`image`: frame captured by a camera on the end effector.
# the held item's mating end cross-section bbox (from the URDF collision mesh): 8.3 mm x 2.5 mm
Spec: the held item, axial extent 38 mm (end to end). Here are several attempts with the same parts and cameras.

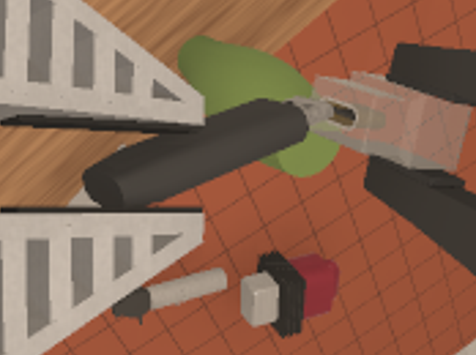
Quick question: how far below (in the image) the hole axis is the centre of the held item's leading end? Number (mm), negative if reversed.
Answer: -0.7
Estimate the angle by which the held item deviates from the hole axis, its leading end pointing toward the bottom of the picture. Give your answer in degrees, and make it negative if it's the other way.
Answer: -19
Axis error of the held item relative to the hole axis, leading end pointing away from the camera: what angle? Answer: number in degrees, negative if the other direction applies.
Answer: 6
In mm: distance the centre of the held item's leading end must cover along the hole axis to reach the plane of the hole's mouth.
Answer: 9.2 mm

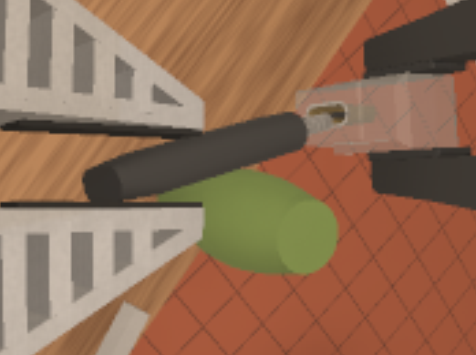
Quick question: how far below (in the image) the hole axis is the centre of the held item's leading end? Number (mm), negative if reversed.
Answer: 1.3
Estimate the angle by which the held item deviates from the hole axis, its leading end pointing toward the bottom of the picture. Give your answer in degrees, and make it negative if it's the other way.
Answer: -11
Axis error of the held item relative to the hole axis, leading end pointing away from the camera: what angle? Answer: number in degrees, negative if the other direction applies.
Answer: 4
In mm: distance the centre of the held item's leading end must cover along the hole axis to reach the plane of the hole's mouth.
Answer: 6.7 mm

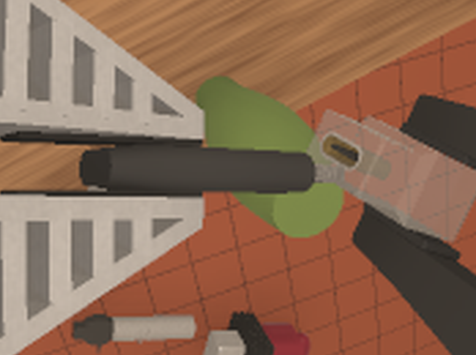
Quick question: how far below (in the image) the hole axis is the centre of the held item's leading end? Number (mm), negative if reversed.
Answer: 3.9
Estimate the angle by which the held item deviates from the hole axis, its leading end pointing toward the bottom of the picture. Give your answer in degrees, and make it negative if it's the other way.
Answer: -13
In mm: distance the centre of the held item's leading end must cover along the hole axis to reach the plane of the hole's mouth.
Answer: 0.4 mm

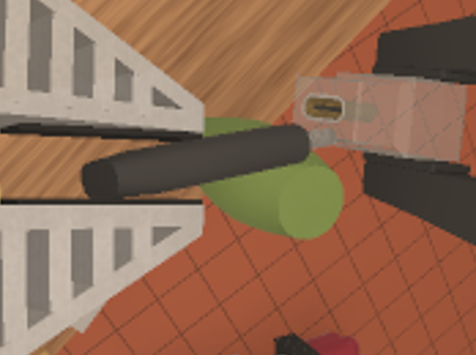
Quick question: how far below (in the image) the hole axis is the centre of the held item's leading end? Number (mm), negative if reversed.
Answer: 4.5
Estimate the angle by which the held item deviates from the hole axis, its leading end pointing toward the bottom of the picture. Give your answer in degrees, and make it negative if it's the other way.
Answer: -10
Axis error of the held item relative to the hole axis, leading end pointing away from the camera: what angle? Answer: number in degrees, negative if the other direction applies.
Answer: 6
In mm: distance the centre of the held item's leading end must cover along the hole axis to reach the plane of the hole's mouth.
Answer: 0.6 mm

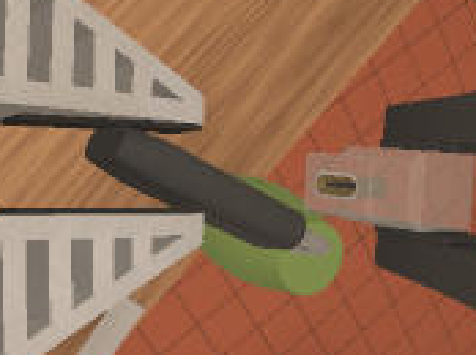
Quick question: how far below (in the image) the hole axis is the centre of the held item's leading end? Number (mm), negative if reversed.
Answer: 9.2
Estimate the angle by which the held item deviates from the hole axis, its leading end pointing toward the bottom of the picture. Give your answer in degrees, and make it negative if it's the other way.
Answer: 21
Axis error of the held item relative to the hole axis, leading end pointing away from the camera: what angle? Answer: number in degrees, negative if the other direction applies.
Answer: 4
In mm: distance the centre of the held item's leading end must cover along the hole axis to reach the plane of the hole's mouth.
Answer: 4.4 mm

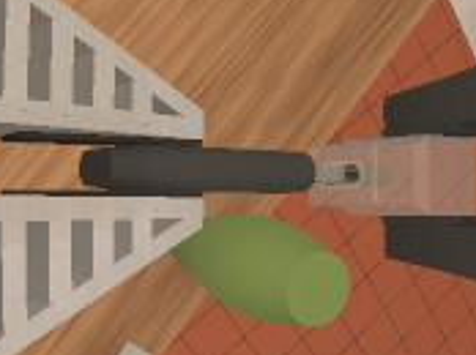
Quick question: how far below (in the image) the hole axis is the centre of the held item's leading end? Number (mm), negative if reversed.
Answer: 0.0
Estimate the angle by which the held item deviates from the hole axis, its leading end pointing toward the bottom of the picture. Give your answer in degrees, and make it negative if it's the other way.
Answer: 0
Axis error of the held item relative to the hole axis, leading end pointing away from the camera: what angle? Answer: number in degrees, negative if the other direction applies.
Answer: 0
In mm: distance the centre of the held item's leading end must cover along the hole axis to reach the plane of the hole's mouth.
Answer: 2.6 mm

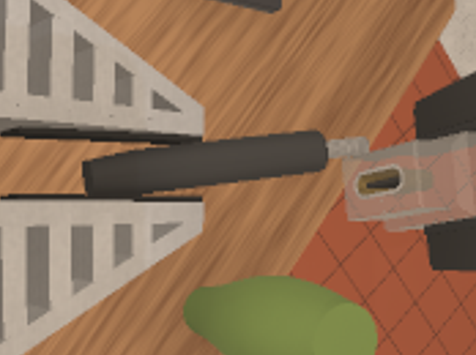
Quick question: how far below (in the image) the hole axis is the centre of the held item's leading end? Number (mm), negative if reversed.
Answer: -4.9
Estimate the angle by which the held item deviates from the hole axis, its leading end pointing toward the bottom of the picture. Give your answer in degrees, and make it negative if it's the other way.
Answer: -9
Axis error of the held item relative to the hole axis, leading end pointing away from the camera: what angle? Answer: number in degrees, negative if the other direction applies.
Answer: -17
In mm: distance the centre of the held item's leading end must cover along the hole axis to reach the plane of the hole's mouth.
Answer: 3.2 mm

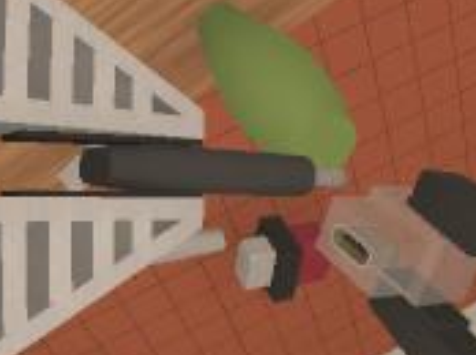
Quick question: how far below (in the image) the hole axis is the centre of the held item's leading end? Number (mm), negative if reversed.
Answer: -10.2
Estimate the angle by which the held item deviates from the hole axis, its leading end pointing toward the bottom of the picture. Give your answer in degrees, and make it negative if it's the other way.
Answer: 1
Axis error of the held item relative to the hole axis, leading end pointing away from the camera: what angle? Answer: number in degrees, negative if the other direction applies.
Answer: 0
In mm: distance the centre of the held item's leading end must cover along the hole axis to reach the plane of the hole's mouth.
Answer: 6.1 mm
